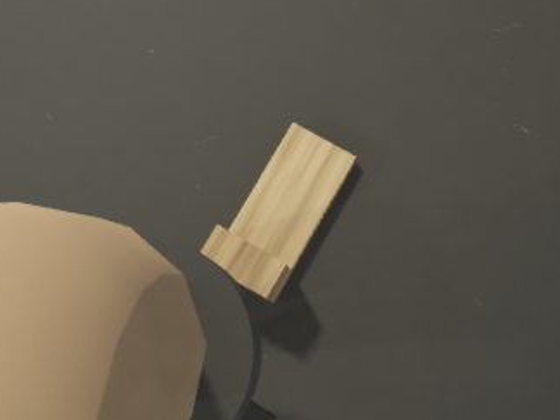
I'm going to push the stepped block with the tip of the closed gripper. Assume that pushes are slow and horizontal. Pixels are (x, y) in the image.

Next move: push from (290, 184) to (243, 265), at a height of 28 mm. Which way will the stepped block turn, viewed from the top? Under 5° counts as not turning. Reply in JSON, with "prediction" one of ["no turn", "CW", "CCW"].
{"prediction": "no turn"}
